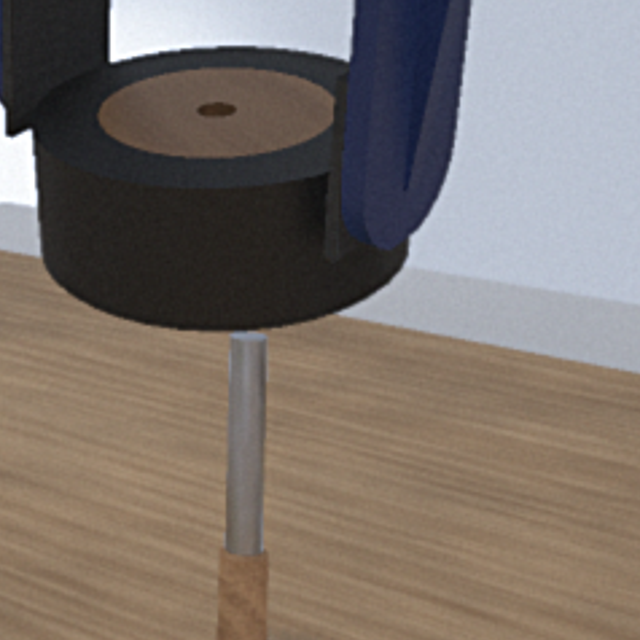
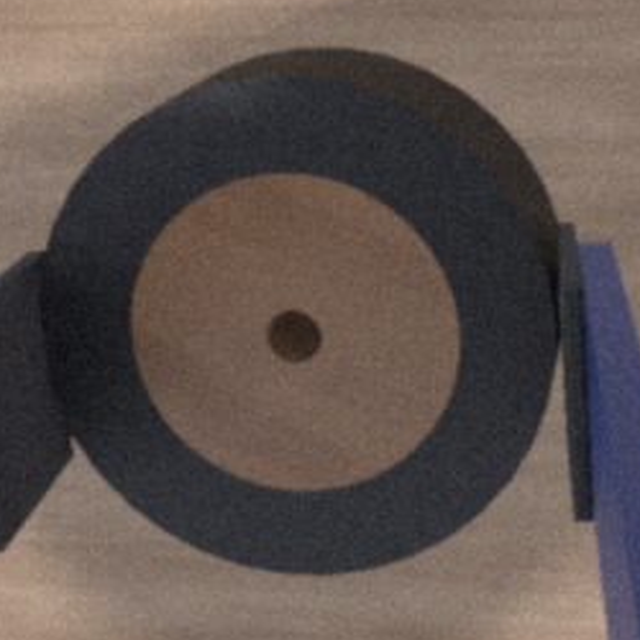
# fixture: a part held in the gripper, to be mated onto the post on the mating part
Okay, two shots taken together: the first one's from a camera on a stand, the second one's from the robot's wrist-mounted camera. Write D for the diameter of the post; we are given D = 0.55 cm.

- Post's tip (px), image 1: (248, 336)
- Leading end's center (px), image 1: (222, 244)
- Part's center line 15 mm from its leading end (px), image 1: (218, 153)
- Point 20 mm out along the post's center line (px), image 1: (251, 200)
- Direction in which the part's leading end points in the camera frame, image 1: [0.09, 0.94, 0.33]
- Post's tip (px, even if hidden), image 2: (427, 310)
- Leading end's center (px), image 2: (335, 279)
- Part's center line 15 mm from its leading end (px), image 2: (308, 317)
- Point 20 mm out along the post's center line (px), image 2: (378, 313)
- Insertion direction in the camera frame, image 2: [0.21, -0.02, 0.98]
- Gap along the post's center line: 12 mm
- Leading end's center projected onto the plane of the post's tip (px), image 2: (367, 279)
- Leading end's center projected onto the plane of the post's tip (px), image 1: (220, 323)
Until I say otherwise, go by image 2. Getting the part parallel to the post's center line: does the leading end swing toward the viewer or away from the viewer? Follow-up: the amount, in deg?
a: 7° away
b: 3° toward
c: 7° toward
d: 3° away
c
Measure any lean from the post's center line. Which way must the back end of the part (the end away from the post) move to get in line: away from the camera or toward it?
Away from the camera
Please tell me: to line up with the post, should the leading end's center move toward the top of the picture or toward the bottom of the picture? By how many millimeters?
4 mm down
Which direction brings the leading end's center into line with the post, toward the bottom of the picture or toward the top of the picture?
Down
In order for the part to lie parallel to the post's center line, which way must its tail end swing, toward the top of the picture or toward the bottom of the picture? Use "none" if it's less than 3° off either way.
Up
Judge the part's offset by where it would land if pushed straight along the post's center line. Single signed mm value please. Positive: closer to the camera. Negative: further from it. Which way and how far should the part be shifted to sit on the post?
8
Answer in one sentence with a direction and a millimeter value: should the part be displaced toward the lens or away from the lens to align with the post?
It should be displaced 8 mm toward the lens.
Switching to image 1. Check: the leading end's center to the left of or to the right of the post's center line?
Left
